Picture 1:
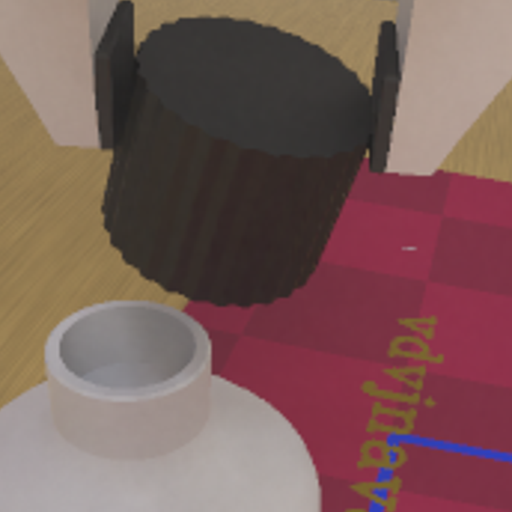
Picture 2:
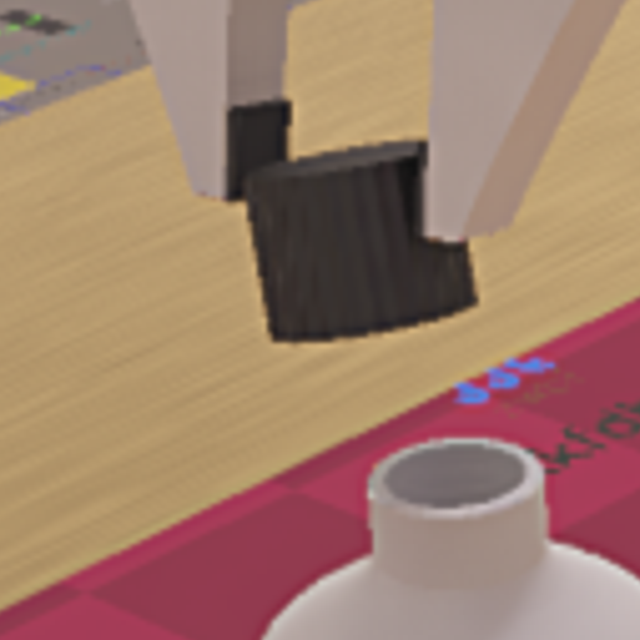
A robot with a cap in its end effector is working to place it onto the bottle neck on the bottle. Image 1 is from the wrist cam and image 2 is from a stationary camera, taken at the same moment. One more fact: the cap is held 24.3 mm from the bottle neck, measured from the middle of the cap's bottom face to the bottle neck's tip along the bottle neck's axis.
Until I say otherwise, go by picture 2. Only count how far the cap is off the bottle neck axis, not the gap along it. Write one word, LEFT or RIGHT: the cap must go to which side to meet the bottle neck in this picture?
RIGHT

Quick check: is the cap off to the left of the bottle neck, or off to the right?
It's off to the left.

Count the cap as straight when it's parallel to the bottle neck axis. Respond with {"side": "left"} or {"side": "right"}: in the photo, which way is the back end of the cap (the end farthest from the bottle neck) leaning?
{"side": "left"}

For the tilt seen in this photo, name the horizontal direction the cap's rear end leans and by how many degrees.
Left, 5.6°

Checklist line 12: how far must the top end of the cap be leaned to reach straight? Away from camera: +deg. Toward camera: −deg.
-15.9°

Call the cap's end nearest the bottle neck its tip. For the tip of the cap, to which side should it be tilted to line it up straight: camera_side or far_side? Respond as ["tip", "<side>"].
["tip", "far_side"]

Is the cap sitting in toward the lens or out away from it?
out

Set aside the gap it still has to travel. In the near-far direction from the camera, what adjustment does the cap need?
Move it nearer the camera.
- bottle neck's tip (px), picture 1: (127,344)
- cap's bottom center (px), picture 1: (212,225)
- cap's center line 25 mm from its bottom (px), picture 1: (257,87)
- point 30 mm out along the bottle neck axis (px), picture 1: (121,182)
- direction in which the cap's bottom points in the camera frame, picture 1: [-0.31, 0.74, 0.60]
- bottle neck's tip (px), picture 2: (455,475)
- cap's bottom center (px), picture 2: (374,320)
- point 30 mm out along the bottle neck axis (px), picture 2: (442,303)
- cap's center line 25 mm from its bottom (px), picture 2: (346,165)
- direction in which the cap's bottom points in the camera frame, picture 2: [0.17, 0.98, 0.12]
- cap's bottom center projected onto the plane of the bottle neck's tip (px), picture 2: (385,457)
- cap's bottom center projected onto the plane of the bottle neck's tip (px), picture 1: (209,354)

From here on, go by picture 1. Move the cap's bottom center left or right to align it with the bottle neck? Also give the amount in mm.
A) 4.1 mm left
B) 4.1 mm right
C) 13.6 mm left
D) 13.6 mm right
C

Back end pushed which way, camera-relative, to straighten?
Away from the camera.

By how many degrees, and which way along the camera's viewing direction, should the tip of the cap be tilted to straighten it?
12.0° toward the camera
